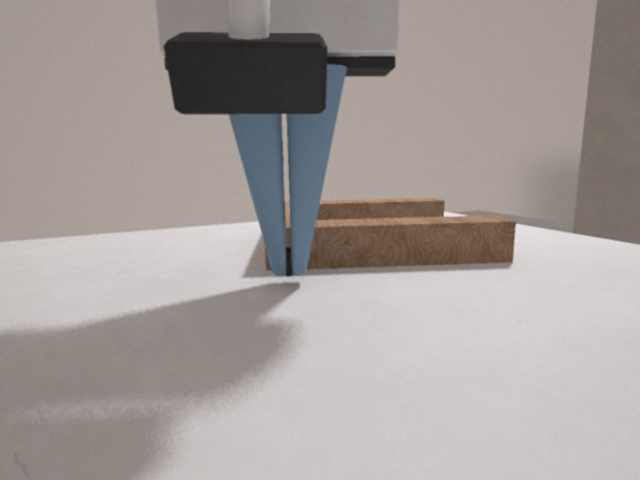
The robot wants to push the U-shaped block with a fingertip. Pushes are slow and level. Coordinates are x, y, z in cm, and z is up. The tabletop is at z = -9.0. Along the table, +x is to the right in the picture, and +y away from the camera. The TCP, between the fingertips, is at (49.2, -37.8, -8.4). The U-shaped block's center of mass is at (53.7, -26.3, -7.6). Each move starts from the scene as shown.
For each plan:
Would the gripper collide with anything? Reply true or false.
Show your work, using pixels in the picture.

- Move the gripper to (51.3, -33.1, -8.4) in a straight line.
Path of the gripper's tip: (289, 273) to (324, 254)
Height above the table: 0.6 cm to 0.6 cm
After 2.5 cm, a finger hits the U-shaped block at (322, 226).
Answer: true

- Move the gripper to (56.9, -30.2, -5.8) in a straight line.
Path of the gripper's tip: (289, 273) to (396, 210)
Height above the table: 0.6 cm to 3.2 cm
After 3.6 cm, a finger hits the U-shaped block at (342, 226).
Answer: true
